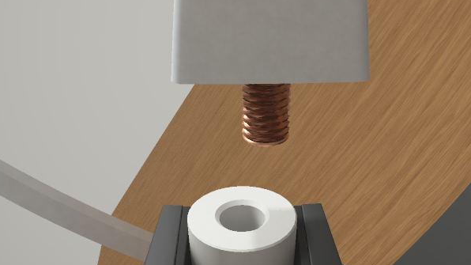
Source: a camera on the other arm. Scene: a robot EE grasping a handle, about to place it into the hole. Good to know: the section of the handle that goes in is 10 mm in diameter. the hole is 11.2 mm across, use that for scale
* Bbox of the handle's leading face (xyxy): [242, 126, 288, 147]
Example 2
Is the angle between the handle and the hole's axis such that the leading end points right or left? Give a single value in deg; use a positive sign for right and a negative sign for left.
0
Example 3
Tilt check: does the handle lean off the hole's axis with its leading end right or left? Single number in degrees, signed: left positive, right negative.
0
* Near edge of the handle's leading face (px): (266, 147)
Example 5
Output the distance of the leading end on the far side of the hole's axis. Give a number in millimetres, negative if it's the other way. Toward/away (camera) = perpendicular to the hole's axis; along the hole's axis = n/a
-4.1
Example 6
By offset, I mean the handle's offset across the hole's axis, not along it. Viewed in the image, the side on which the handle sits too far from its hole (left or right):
Right
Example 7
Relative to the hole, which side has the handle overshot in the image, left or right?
Right
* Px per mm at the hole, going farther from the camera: 2.4
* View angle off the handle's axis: 63°
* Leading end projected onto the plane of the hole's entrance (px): (263, 225)
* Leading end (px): (265, 136)
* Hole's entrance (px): (242, 214)
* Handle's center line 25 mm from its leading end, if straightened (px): (266, 17)
